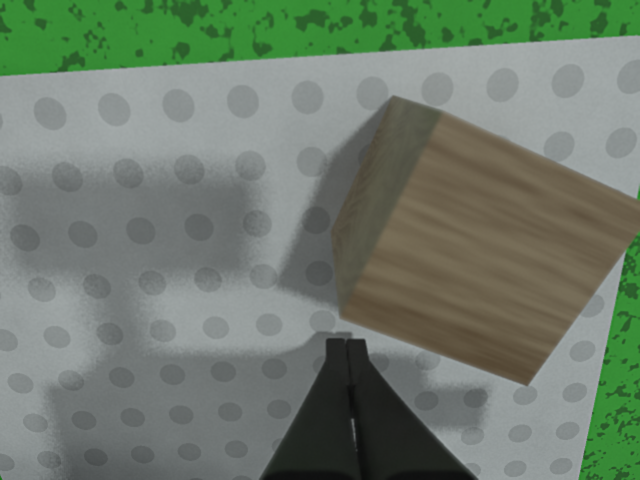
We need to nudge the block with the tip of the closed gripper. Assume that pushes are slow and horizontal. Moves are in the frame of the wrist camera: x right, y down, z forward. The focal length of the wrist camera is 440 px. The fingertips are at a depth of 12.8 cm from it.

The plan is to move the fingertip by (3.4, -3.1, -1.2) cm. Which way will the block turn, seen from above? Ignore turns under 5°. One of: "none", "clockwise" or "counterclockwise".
counterclockwise

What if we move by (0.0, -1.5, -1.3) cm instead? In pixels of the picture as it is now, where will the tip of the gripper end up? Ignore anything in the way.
(347, 308)
